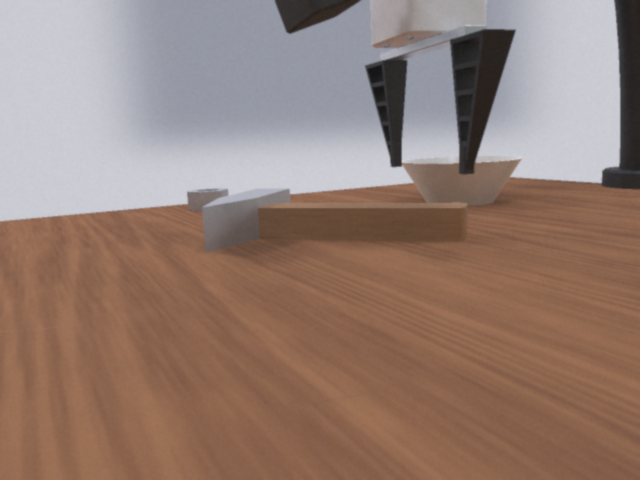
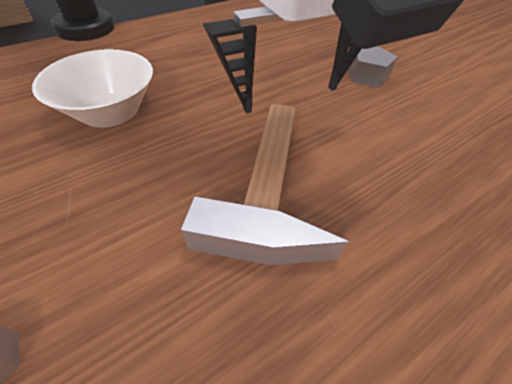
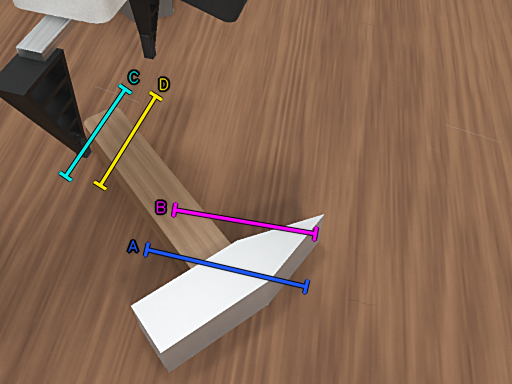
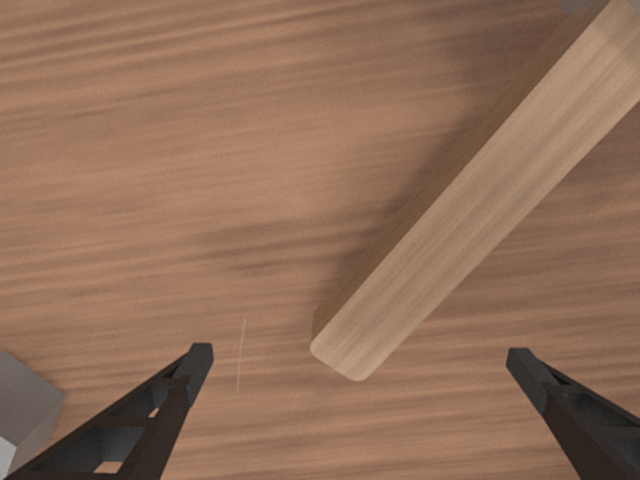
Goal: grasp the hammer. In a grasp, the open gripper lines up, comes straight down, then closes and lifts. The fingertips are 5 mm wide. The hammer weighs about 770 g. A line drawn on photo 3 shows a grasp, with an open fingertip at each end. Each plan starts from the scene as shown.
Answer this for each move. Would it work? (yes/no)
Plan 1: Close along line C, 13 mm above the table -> no
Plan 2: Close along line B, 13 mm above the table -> no
